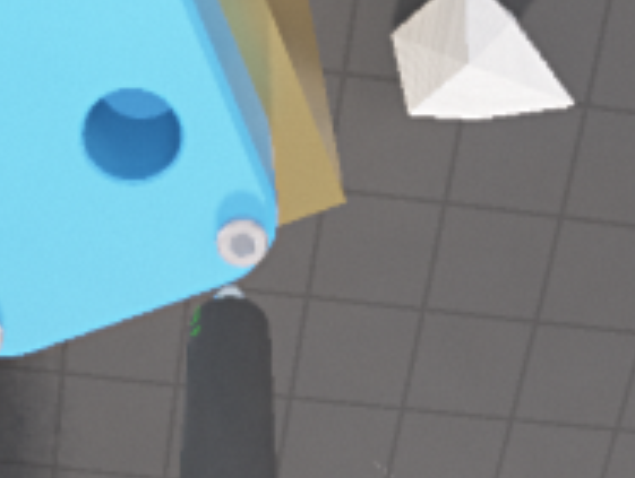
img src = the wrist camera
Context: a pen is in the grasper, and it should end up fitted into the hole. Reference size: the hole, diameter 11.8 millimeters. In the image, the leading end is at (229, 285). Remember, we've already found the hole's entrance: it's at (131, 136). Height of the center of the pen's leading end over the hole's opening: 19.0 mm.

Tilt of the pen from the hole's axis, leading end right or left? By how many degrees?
1° right
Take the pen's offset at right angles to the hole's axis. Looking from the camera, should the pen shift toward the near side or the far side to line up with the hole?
Near side
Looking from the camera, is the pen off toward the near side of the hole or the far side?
Far side
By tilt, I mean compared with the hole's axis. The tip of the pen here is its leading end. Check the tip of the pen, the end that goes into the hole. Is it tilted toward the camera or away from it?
Away from it
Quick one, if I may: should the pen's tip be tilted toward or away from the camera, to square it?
Toward
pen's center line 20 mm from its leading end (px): (229, 372)
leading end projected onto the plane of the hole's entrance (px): (229, 213)
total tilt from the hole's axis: 2°
